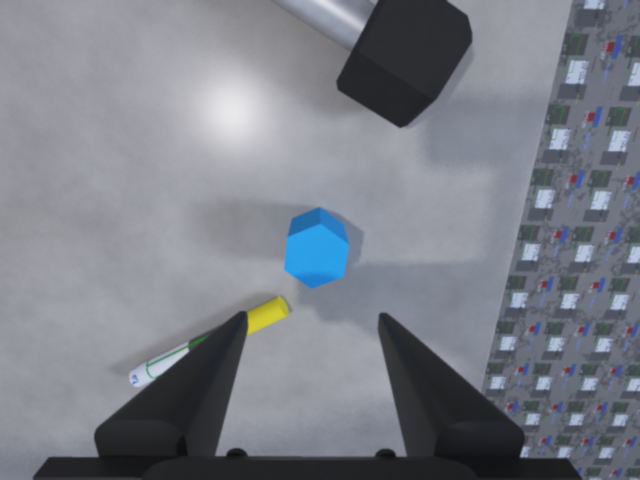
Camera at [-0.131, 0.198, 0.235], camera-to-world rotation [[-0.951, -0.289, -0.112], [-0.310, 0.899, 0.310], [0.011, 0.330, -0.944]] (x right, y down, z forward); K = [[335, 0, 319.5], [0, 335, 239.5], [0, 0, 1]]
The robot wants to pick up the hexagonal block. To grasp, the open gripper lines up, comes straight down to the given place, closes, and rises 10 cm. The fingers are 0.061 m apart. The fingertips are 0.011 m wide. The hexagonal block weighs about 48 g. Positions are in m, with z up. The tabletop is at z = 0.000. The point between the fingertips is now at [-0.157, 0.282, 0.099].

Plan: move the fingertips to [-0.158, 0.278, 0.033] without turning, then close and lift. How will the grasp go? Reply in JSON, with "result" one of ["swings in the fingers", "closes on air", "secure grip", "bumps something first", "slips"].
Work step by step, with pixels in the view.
Open fingertips: [271, 259] and [365, 260]
Their height above the table: 0.033 m
Way in: clear.
The fingers overlap it by 0.010 m from their tips.
Width at the pads: 0.038 m
Once gripped, the pads press on it head-on.
Weight: about 48 g
Center of mass: [315, 245], 0.006 m horizontally from the middle of where it's gripped
The pads can hold that.
Answer: {"result": "secure grip"}

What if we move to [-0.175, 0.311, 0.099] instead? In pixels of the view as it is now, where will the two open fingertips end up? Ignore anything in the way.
[269, 377] and [390, 378]

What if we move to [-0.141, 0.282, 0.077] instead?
[227, 289] and [344, 290]

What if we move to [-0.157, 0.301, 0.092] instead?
[241, 342] and [362, 343]

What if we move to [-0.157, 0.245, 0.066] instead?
[277, 227] and [392, 229]

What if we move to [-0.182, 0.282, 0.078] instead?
[302, 311] and [416, 312]

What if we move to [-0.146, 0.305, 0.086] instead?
[222, 336] and [340, 337]

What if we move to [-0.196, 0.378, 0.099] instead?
[274, 476] and [381, 477]
